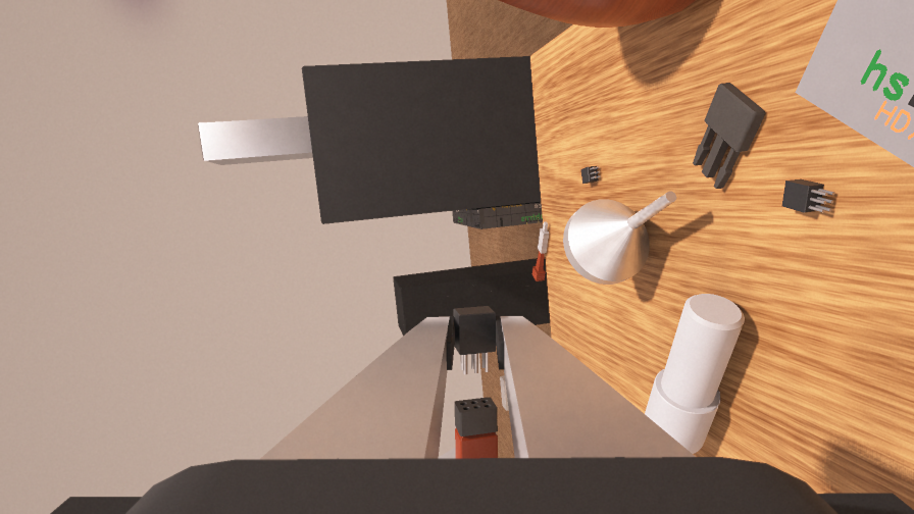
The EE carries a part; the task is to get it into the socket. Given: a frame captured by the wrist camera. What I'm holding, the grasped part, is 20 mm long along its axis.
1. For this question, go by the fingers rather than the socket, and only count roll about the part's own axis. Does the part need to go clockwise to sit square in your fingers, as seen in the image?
Yes
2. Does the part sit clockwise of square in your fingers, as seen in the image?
No
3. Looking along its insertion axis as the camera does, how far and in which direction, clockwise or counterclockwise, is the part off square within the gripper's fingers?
It's 14° counterclockwise off square in the fingers.
